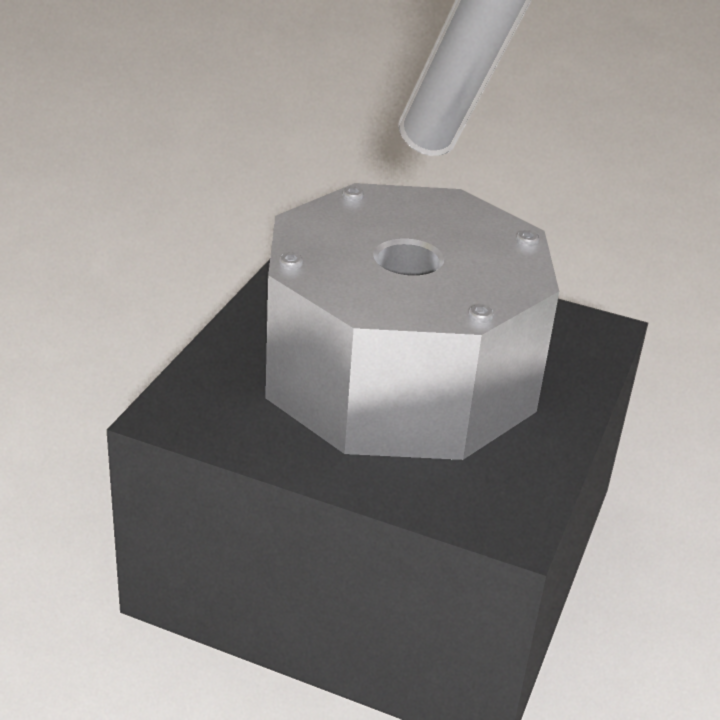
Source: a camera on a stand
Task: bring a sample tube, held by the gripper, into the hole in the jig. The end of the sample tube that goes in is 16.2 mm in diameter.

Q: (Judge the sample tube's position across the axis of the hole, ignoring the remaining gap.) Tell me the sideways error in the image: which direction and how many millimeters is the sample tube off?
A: Right, 1.3 mm
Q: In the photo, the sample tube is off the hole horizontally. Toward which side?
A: The right side
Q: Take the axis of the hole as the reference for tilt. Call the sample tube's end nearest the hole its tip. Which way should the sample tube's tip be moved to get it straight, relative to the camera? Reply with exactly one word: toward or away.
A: toward
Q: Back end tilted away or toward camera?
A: toward
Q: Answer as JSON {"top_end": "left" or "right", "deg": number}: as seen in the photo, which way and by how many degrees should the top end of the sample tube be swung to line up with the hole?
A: {"top_end": "left", "deg": 16}
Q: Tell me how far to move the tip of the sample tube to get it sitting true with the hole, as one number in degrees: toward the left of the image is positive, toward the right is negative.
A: -16°
